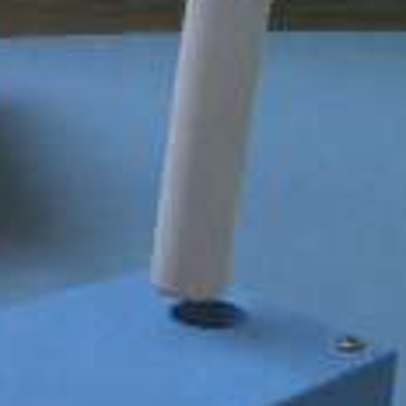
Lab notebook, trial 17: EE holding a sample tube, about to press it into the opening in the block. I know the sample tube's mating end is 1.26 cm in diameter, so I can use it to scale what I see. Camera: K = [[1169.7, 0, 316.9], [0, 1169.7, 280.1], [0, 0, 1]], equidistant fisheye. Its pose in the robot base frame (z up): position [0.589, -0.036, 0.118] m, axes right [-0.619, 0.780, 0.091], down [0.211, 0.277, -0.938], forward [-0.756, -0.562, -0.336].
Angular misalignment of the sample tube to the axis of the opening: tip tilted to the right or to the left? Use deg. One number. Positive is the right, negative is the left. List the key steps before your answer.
Tip at (188, 289)
30 mm back along its center line: (213, 107)
If it were straight, that would be at (199, 107)
The difference has a component of 13.5 px to the right
At about 6.45 px/mm, that's 13.5 / 6.45 = 2.1 mm
Its top leans asin(2.1 / 30) = 4° that way, so its tip points to the left
=> -4
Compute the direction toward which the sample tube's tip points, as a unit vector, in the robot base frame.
[0.07, -0.03, -1.00]
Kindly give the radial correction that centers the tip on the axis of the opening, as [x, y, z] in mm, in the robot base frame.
[-4.2, 1.0, 0.0]
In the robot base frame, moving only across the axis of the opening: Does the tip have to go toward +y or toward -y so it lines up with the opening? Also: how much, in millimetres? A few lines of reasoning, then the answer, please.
Move to the right ≈ 3.6 mm, along [-0.68, 0.73, 0.00]
Move away from the viewer ≈ 2.4 mm, along [-0.73, -0.68, 0.00]
y: 3.6 × 0.73 + 2.4 × -0.68 = 1.0 mm
=> +y, 1.0 mm
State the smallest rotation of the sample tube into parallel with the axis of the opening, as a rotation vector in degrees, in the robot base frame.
[2, 4, 0]
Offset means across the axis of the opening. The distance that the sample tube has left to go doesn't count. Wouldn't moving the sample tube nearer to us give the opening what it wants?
No
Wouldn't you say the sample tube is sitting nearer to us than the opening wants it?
Yes
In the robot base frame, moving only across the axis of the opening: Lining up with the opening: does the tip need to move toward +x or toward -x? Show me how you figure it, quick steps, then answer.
Move to the right ≈ 3.6 mm, along [-0.68, 0.73, 0.00]
Move away from the viewer ≈ 2.4 mm, along [-0.73, -0.68, 0.00]
x: 3.6 × -0.68 + 2.4 × -0.73 = -4.2 mm
=> -x
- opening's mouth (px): (208, 313)
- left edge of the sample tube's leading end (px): (153, 284)
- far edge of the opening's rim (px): (209, 299)
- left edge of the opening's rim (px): (169, 311)
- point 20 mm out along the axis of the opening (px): (216, 197)
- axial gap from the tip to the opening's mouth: 5.0 mm
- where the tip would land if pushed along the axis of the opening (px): (186, 317)
